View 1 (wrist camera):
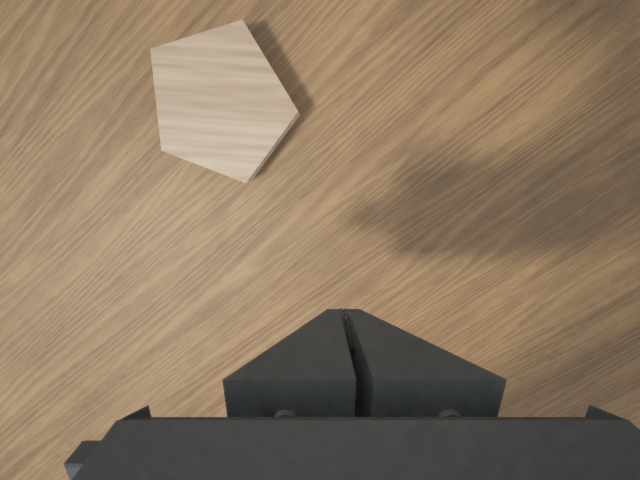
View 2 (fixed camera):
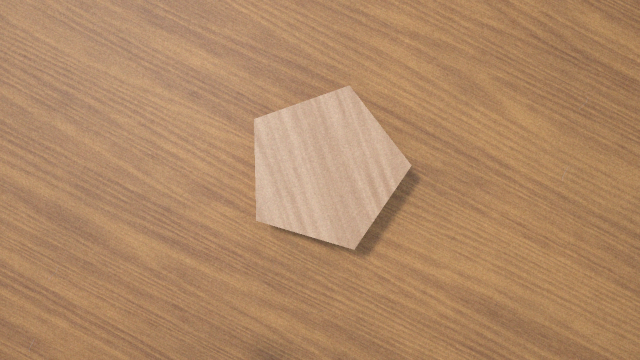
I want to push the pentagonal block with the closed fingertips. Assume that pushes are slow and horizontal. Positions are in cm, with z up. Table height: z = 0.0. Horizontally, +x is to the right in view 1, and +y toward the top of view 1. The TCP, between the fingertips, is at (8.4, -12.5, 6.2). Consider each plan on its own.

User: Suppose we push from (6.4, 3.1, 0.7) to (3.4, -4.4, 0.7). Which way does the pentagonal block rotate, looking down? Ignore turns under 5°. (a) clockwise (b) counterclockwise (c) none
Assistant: a

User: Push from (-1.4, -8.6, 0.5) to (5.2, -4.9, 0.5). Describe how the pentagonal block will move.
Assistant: It slides, and turns counterclockwise by about 40° (seen from above).

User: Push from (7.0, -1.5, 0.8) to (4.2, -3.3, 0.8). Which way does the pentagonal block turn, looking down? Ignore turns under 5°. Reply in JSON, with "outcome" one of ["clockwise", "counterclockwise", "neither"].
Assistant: {"outcome": "clockwise"}

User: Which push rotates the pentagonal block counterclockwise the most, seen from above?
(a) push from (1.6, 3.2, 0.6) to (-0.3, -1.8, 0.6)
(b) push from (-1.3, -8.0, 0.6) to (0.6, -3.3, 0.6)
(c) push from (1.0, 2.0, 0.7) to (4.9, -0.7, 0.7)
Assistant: (a)

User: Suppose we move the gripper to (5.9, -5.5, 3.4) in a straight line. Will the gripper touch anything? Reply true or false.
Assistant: false

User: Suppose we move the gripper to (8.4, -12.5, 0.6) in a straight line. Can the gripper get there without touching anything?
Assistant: Yes

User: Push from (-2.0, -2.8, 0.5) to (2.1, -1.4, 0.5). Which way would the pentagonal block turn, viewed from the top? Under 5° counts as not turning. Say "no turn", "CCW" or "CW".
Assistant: CW

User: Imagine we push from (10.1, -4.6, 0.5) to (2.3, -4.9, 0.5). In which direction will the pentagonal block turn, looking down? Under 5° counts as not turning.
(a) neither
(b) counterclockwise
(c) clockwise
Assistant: c
